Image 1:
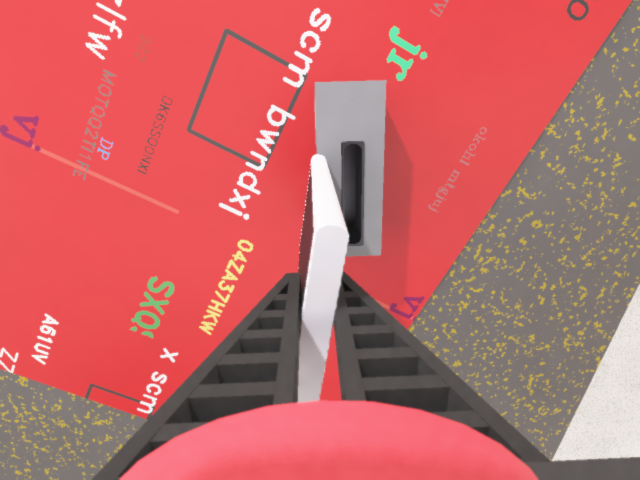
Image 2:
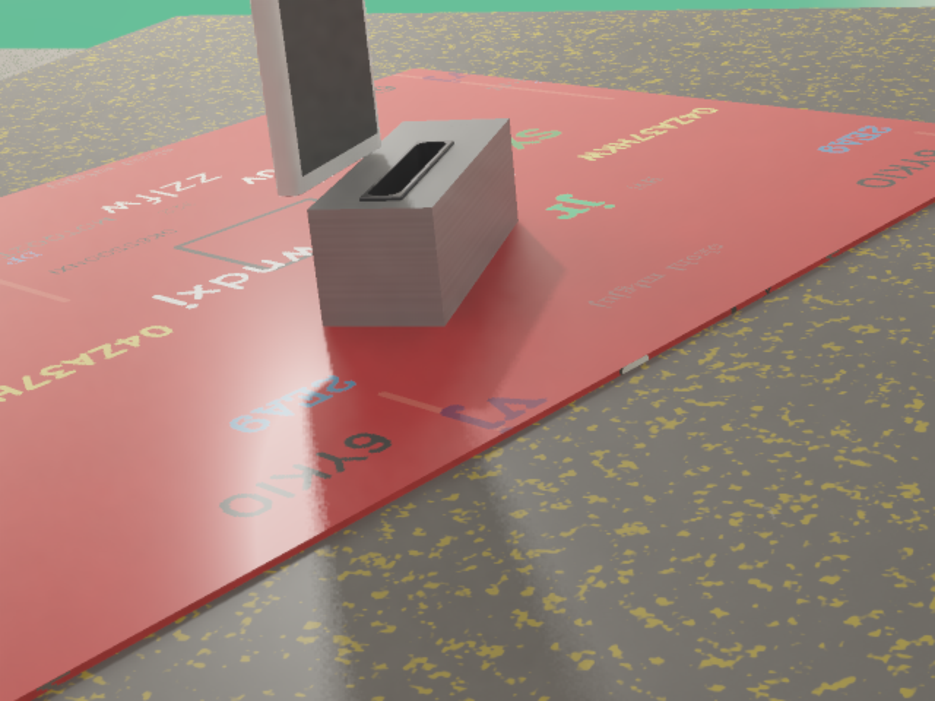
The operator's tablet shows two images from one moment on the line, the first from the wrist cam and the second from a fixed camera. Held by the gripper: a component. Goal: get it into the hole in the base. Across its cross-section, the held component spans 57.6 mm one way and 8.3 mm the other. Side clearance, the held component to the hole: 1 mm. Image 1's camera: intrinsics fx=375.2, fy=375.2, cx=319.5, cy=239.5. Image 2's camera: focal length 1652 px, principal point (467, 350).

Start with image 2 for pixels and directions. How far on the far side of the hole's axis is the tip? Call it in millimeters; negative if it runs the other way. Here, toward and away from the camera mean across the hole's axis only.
4.2
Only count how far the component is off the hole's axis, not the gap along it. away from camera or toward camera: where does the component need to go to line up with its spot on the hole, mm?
toward camera, 4.2 mm
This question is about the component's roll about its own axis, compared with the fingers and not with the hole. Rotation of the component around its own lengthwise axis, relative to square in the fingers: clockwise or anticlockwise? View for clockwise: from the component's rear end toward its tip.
Clockwise
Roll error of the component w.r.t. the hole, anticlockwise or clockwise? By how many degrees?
10° clockwise
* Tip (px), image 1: (312, 204)
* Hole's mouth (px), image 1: (352, 196)
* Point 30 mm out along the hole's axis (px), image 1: (359, 210)
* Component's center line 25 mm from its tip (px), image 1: (312, 216)
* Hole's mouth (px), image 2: (408, 167)
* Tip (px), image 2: (331, 169)
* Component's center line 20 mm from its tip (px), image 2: (323, 106)
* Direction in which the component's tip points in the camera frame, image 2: [0.09, 0.93, 0.37]
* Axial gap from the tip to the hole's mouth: 0.9 mm
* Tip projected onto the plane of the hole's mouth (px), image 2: (332, 172)
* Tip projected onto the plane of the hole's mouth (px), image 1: (312, 204)
